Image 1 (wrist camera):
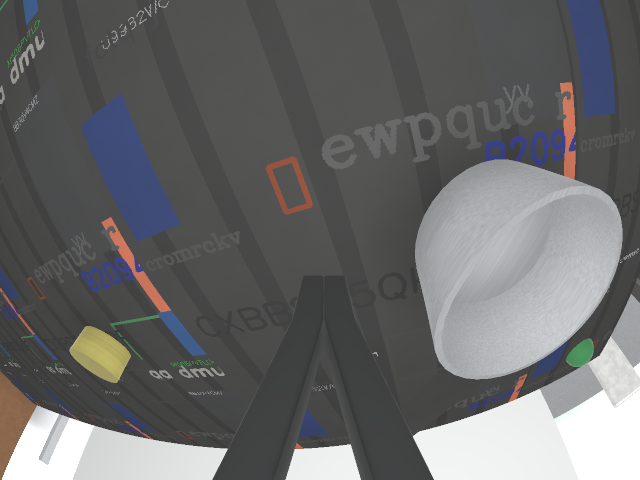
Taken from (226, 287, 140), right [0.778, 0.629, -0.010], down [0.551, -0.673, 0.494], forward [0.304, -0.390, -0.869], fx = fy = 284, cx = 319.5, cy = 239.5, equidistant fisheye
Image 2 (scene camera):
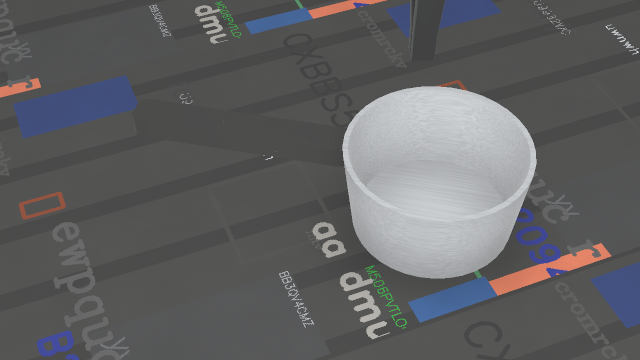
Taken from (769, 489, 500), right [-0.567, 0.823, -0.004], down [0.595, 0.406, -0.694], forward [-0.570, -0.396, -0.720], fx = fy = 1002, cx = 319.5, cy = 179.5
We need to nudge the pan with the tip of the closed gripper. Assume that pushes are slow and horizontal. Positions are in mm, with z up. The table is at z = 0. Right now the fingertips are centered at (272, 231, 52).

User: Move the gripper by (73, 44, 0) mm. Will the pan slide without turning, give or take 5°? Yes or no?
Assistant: Yes

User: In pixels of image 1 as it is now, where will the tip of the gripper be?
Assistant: (496, 303)

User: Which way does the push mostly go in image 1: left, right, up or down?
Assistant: right

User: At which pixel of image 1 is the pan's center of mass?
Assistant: (500, 276)
